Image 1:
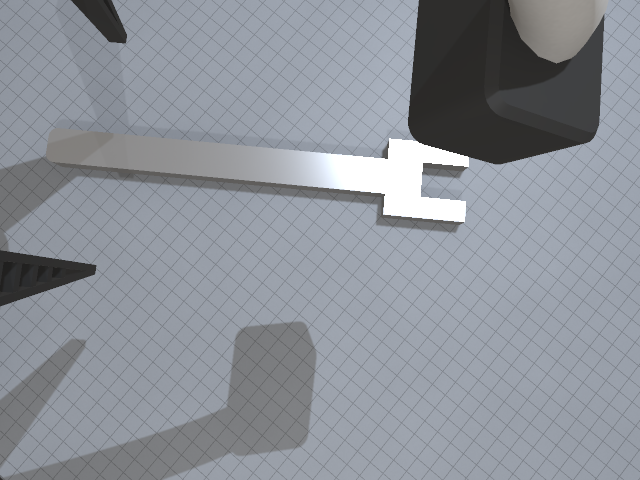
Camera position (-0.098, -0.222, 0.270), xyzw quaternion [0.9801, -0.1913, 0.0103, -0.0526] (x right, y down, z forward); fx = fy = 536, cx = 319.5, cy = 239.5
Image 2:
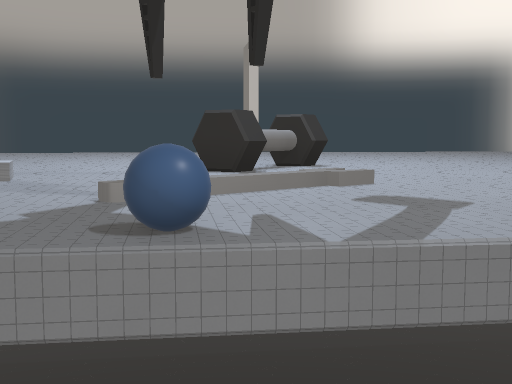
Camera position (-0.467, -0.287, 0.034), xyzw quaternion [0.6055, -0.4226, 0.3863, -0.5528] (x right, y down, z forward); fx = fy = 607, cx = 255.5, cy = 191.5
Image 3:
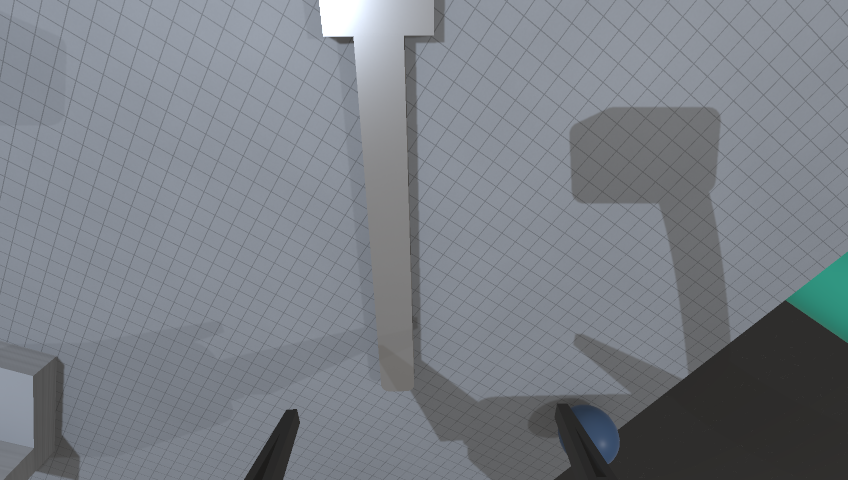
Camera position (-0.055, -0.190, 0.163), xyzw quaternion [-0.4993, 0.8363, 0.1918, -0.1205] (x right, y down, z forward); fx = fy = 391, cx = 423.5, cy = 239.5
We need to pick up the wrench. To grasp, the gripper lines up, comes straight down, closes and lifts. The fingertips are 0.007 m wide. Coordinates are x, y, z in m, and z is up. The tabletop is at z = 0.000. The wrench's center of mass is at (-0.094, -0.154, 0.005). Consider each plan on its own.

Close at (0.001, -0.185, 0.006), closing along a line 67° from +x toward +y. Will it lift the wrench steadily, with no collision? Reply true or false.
false

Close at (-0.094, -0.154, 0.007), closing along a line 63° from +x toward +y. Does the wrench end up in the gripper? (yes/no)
yes

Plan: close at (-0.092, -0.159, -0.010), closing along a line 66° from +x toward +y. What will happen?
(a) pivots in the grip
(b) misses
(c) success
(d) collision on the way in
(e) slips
d

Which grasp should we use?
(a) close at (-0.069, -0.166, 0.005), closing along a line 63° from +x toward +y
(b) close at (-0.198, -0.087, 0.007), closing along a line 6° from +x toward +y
(a)

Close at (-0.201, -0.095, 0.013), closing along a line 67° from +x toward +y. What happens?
The fingers miss it, and close on air.
